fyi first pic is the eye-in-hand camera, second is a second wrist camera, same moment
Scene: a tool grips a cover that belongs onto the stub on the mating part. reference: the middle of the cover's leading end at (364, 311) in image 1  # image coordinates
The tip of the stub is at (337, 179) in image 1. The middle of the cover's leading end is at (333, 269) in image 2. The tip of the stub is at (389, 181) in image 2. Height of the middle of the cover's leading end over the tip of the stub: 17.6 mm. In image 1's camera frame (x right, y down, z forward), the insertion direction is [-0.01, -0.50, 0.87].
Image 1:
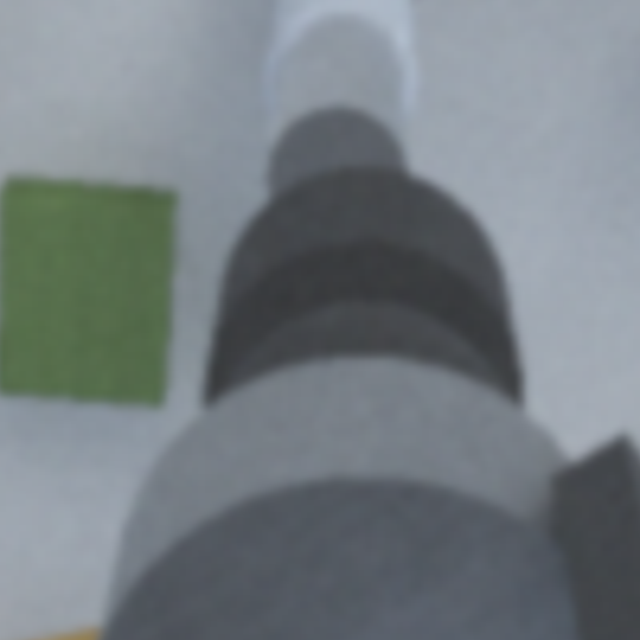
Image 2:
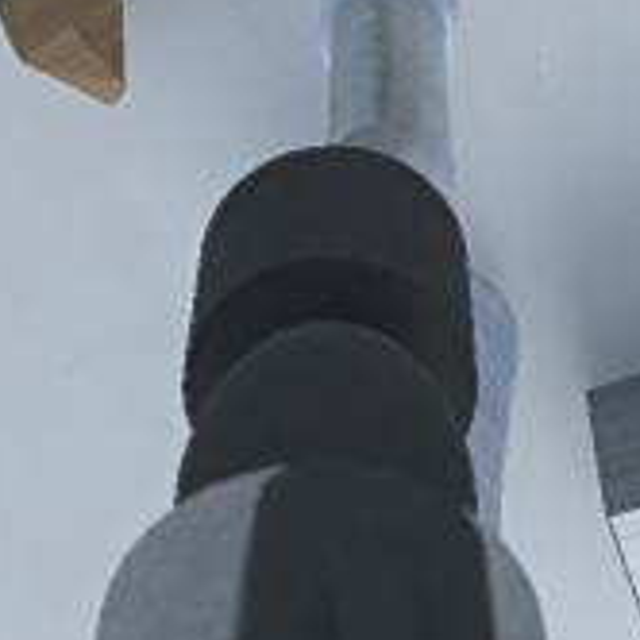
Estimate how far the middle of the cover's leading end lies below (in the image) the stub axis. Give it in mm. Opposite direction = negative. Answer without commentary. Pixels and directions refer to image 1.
4

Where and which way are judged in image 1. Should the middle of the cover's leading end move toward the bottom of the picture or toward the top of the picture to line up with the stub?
Up
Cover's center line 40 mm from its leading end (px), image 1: (364, 560)
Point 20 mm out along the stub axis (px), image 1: (334, 261)
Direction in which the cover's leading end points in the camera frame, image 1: [-0.01, -0.50, 0.87]
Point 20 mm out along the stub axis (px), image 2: (391, 304)
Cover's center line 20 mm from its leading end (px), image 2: (328, 416)
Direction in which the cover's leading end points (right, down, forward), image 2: [0.06, -0.58, 0.81]
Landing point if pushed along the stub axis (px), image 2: (337, 163)
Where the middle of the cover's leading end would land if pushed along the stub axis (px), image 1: (363, 235)

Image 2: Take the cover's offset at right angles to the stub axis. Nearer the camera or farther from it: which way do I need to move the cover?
Farther from it.

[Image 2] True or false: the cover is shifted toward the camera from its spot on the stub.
True
